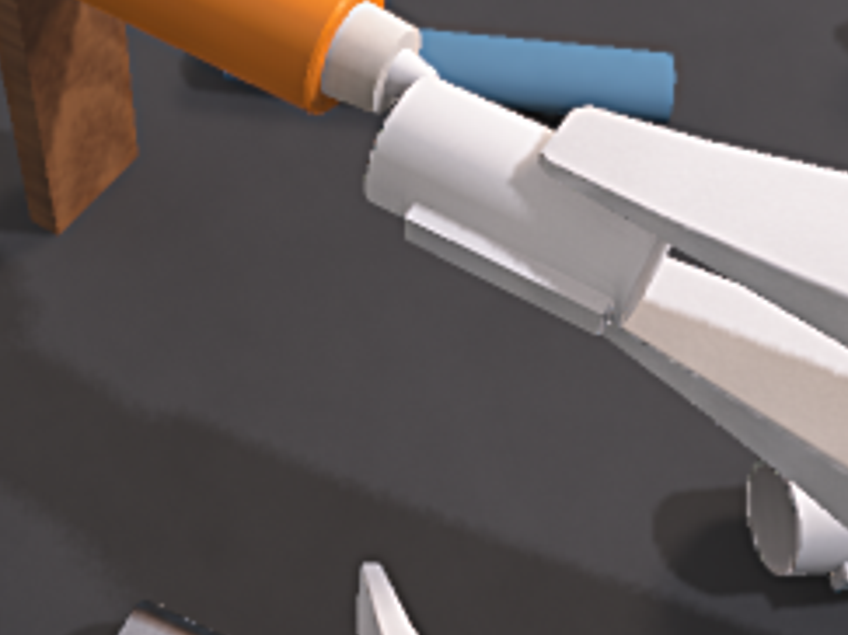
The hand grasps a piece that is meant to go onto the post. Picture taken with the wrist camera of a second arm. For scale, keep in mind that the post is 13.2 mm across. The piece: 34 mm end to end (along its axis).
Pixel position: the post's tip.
[430, 87]
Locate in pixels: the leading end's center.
[399, 138]
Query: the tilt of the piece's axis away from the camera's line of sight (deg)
73°
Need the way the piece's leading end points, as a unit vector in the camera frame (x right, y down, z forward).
[-0.82, -0.45, 0.35]
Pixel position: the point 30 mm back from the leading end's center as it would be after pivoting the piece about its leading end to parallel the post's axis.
[621, 245]
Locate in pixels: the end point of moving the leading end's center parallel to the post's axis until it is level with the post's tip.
[391, 135]
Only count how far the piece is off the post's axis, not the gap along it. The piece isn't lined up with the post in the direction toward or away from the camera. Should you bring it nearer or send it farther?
Farther
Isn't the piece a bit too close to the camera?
Yes
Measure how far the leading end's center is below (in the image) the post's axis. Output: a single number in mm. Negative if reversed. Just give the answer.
7.4
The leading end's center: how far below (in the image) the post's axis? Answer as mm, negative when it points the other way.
7.4
